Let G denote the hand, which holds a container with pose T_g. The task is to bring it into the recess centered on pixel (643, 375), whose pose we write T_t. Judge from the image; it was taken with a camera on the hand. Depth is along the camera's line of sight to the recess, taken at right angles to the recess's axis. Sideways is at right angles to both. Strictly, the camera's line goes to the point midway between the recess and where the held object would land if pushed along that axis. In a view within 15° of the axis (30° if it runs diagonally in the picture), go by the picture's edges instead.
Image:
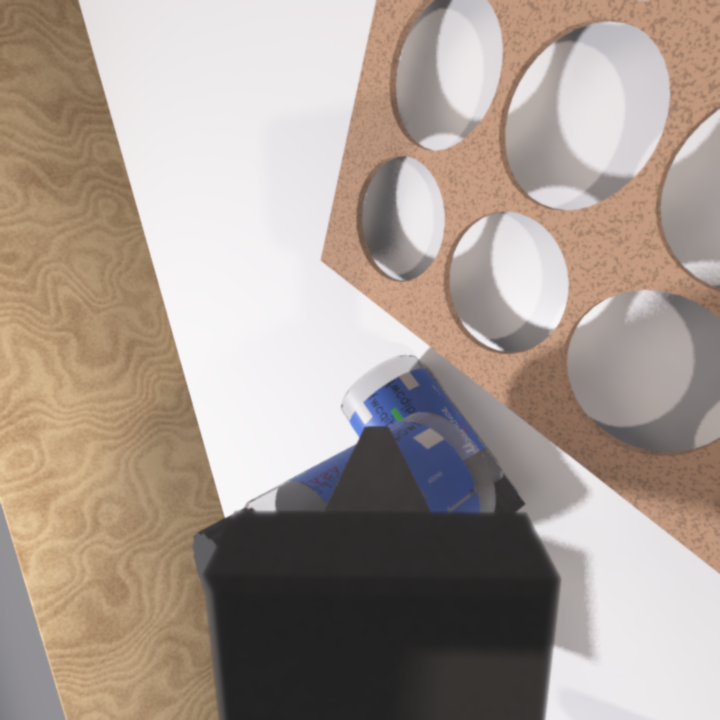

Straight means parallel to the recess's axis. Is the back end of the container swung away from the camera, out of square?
Yes
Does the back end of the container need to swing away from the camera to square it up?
No
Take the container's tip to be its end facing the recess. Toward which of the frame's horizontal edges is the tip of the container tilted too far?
Toward the top edge
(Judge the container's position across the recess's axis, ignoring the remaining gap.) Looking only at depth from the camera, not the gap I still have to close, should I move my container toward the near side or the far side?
Toward the near side.
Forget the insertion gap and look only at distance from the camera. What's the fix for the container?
Move it toward the camera.
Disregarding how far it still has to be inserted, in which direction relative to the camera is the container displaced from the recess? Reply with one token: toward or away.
away
